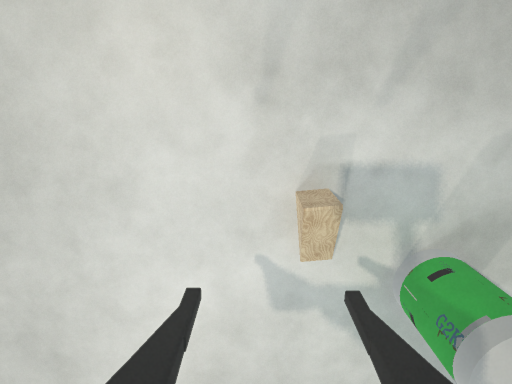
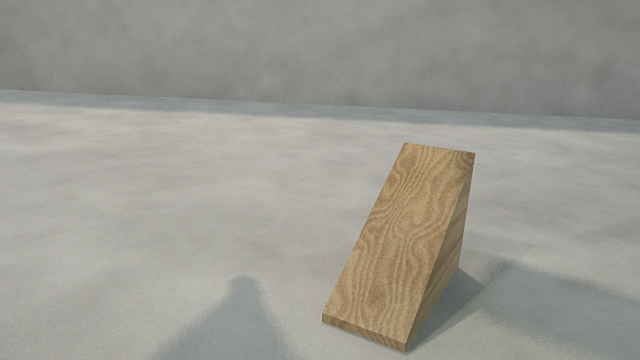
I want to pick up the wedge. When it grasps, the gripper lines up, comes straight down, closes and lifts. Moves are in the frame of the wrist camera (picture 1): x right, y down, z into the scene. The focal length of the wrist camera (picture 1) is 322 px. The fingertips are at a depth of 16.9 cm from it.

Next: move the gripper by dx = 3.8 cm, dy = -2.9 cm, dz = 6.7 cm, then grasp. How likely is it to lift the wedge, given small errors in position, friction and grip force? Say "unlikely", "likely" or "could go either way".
likely
